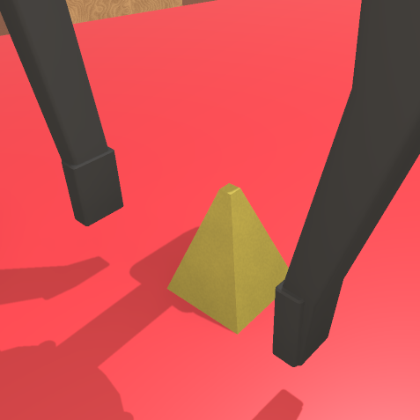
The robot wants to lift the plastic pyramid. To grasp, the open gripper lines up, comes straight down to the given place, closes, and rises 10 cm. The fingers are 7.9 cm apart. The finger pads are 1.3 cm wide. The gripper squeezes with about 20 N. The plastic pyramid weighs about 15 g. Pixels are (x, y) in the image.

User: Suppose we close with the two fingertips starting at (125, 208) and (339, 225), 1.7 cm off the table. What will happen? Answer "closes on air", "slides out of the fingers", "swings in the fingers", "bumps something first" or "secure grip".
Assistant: slides out of the fingers
